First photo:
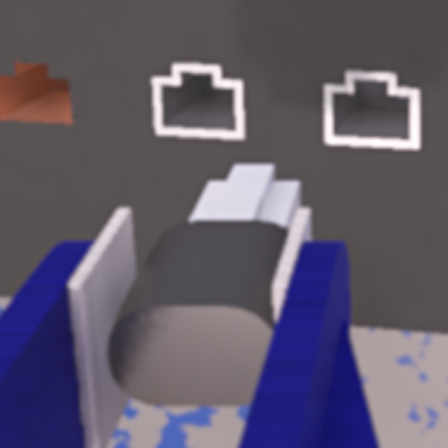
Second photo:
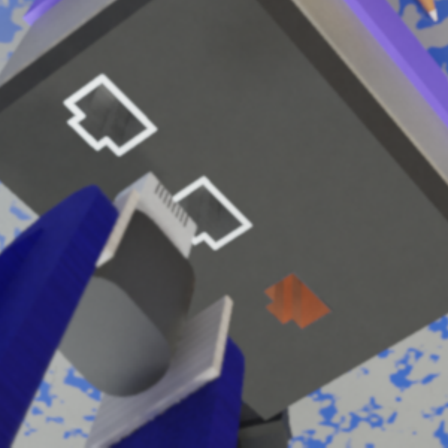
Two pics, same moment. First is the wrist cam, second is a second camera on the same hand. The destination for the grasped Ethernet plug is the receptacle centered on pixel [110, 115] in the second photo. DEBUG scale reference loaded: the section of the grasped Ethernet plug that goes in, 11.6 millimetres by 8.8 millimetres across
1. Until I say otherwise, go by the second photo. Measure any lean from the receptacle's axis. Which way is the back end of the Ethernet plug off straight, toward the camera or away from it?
Toward the camera, by 8.5°.
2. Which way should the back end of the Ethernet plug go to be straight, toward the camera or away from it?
Away from the camera, by 8.5°.
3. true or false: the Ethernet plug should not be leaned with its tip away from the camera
true
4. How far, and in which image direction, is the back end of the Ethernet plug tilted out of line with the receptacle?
5.1° to the left
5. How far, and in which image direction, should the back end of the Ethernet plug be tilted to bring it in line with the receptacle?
5.1° to the right
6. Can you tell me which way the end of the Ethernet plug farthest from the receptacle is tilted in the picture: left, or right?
Left
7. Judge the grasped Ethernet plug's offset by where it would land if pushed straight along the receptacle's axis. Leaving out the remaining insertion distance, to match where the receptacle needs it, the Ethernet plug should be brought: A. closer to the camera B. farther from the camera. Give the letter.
A
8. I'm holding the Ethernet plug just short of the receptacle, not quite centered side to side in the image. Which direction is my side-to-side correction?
Leftward.
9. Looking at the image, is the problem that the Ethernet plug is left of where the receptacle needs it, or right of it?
It's right of it.
